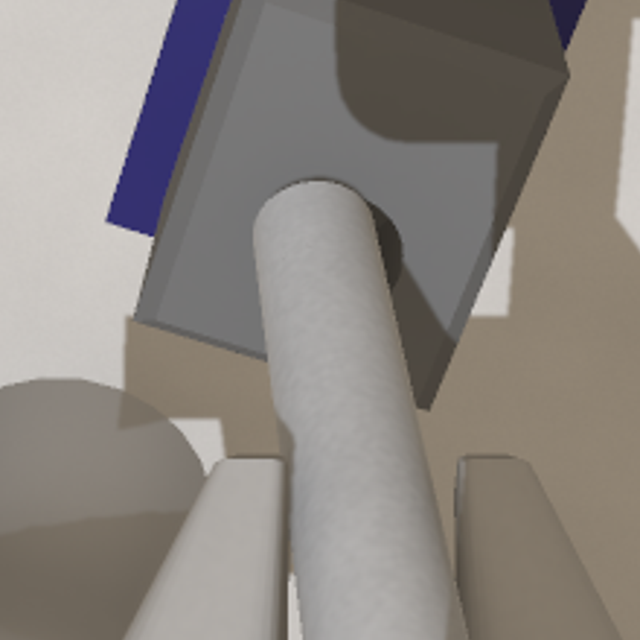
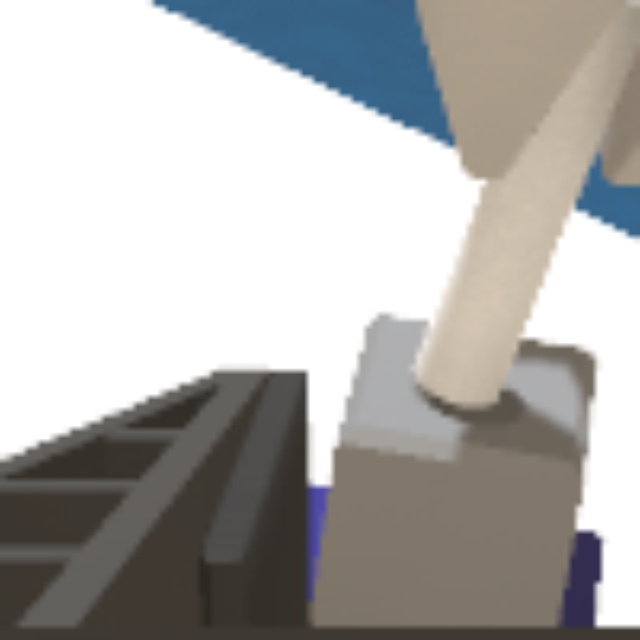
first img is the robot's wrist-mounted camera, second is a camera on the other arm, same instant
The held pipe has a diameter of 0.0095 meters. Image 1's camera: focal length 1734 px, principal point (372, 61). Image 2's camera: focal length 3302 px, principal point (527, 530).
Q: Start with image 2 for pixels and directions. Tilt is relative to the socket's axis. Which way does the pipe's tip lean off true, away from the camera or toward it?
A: Away
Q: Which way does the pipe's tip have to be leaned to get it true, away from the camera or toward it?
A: Toward
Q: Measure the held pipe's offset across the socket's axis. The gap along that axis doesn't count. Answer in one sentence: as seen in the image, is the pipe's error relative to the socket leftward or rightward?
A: Its error is leftward.
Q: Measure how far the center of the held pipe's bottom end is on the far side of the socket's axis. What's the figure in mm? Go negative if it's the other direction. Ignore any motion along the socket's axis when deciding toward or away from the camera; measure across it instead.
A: 2
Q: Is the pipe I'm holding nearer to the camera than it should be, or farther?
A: It's farther than it should be.
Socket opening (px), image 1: (334, 255)
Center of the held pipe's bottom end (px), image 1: (313, 232)
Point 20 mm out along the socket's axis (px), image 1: (328, 392)
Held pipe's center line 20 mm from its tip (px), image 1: (343, 404)
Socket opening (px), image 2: (475, 401)
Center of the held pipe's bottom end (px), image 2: (456, 380)
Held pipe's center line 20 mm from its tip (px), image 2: (518, 222)
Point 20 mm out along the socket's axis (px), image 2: (505, 225)
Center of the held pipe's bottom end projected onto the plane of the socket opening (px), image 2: (455, 389)
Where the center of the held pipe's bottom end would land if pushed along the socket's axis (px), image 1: (313, 225)
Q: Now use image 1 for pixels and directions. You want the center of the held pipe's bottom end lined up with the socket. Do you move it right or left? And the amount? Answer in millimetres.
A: Right, 2 mm
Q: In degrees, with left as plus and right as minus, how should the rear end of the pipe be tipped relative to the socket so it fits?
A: +8°
